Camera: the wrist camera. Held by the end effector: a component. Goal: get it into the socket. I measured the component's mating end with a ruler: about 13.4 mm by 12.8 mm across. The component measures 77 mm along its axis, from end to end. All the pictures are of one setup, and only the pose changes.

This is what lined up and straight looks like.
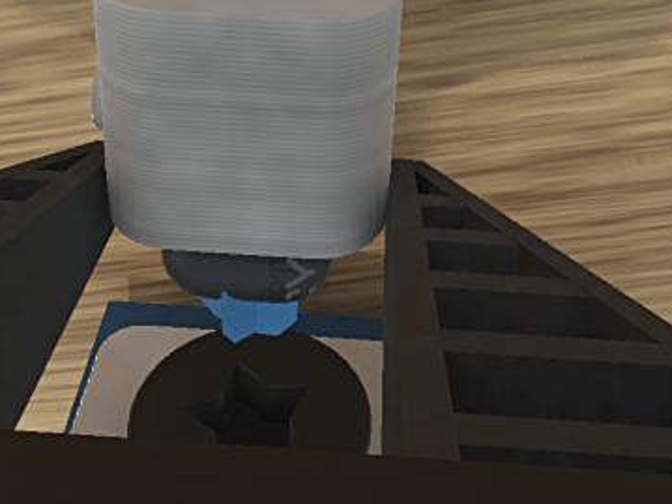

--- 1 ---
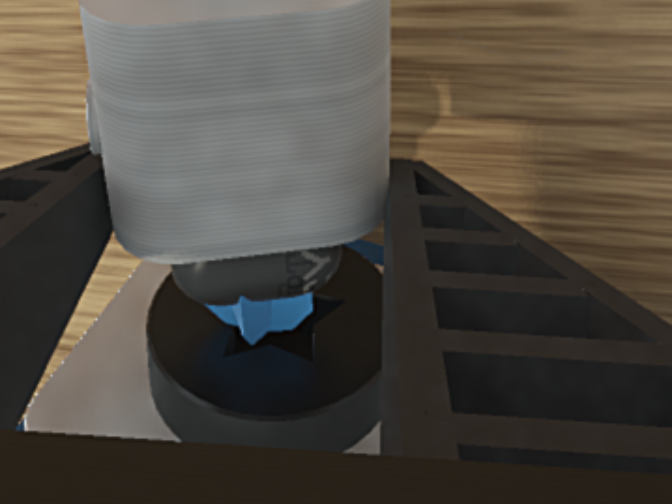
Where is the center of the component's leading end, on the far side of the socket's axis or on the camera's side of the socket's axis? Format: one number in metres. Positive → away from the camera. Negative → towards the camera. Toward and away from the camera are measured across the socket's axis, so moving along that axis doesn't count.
-0.0010
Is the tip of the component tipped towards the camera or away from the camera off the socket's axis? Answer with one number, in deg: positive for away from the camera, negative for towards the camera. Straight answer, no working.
0
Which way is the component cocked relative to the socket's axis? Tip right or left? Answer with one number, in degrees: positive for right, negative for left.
3
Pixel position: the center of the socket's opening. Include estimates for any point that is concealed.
(275, 313)
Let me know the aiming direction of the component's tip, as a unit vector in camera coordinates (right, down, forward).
[0.01, 0.89, 0.46]
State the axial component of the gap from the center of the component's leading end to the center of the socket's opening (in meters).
0.0004 m

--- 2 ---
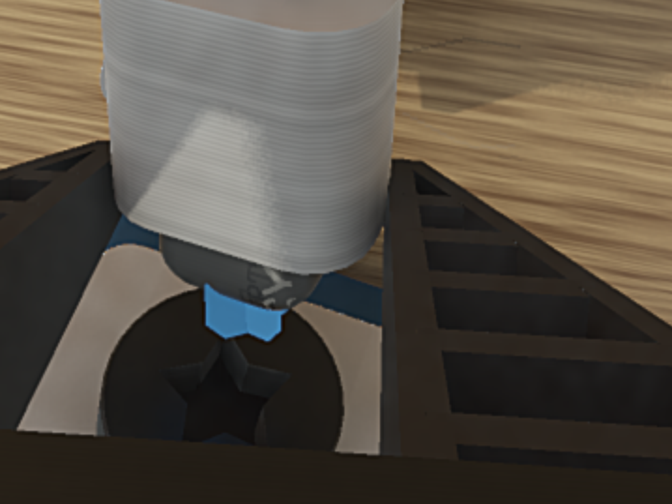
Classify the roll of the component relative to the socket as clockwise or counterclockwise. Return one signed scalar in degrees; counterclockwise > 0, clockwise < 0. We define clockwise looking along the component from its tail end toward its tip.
-9
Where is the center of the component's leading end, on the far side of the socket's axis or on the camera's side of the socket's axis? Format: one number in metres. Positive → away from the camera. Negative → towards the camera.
0.0027
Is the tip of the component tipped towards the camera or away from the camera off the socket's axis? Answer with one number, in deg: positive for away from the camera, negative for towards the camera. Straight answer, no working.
-12
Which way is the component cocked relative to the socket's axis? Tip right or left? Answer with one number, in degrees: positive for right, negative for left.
12
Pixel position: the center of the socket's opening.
(225, 393)
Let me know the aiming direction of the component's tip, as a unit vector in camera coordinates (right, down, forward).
[-0.04, 0.89, 0.46]
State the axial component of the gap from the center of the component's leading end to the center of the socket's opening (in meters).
0.0133 m

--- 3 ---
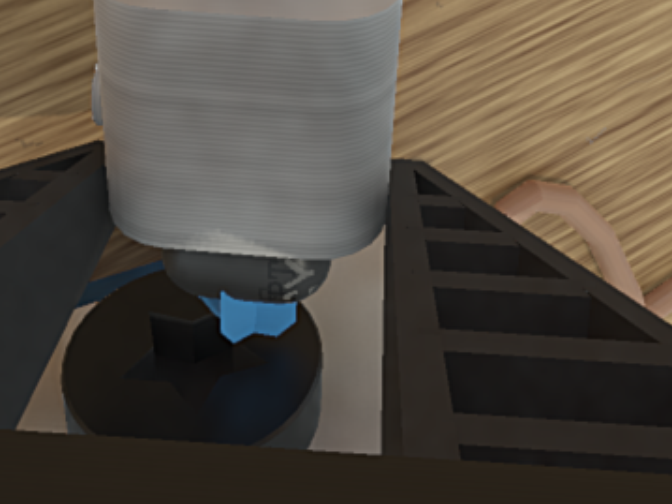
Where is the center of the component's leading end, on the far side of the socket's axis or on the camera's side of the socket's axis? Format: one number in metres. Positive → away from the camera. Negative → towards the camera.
0.0014
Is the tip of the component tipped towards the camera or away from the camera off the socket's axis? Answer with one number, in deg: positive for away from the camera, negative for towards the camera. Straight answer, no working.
0
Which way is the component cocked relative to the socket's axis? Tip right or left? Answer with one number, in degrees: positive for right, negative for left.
0
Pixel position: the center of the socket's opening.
(193, 352)
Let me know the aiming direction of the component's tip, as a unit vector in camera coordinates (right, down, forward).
[-0.04, 0.89, 0.46]
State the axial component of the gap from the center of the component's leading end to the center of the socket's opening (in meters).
0.0034 m

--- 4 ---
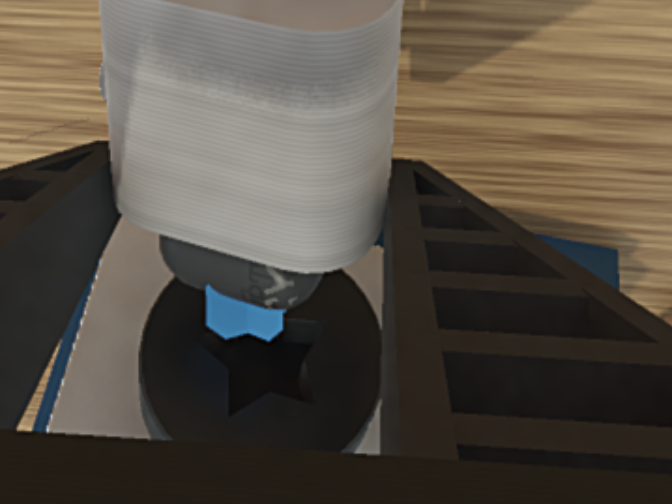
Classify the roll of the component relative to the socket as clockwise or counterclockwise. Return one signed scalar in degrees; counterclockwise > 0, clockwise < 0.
-14
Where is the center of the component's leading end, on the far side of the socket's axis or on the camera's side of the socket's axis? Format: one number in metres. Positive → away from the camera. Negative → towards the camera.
0.0008
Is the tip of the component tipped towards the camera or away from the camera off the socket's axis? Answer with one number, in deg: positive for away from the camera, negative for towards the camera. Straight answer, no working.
-20
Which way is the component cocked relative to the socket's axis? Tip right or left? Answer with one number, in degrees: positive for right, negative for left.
8
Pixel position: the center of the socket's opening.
(264, 351)
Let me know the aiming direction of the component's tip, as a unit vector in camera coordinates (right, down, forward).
[-0.04, 0.89, 0.46]
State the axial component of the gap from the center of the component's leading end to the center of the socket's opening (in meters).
0.0071 m

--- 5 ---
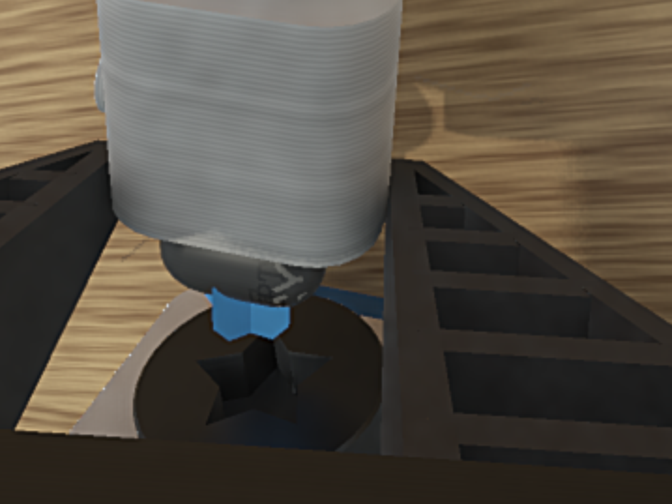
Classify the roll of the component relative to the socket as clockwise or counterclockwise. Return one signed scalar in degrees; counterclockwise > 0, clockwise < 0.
9
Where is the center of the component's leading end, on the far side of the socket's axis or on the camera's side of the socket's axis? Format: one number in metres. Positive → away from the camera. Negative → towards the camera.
0.0022
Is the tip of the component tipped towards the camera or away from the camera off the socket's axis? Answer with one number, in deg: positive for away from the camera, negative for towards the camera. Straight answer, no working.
5
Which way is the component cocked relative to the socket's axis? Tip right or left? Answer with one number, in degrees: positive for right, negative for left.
-7
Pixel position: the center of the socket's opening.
(260, 376)
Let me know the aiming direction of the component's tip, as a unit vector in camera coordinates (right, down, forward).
[-0.04, 0.89, 0.46]
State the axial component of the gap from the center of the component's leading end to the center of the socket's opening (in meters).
0.0070 m
